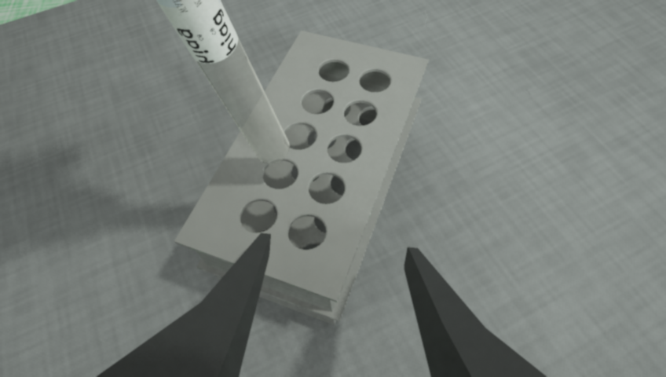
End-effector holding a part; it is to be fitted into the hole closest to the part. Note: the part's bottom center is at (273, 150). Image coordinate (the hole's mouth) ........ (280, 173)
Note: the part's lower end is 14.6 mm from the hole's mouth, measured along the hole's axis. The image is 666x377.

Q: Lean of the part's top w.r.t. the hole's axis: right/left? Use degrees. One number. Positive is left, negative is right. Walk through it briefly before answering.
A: Bottom at (273, 150)
50 mm back along its center line: (211, 39)
If it were straight, that would be at (239, 25)
The difference has a component of 30.1 px left
At about 4.33 px/mm, that's 30.1 / 4.33 = 7.0 mm
Its top leans asin(7.0 / 50) = 8° that way, so its bottom points right
So: +8

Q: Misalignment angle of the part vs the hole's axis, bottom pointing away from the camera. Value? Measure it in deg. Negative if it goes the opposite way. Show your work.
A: Bottom at (273, 150)
50 mm back along its center line: (211, 39)
If it were straight, that would be at (239, 25)
The difference has a component of 5.3 px toward the camera
At about 2.85 px/mm, that's 5.3 / 2.85 = 1.9 mm
Its top leans asin(1.9 / 50) = 2° that way, so its bottom points away from the camera
So: +2

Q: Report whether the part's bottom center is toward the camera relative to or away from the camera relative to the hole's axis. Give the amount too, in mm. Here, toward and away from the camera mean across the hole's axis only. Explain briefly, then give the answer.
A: Bottom at (273, 150), hole at (280, 173)
Gap along the axis ≈ 14.6 mm
Pushed straight in, it lands at (280, 173)
Its miss has a component of 0.6 px toward the camera
Scale that way ≈ 2.32 px/mm
Offset = 0.6 / 2.32 = 0.3 mm
So: 0.3 mm toward
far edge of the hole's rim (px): (276, 159)
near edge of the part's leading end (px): (277, 162)
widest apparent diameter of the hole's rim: 36 px
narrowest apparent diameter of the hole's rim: 30 px
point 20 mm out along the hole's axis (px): (270, 139)
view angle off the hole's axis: 34°
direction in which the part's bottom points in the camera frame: [0.17, 0.44, 0.88]
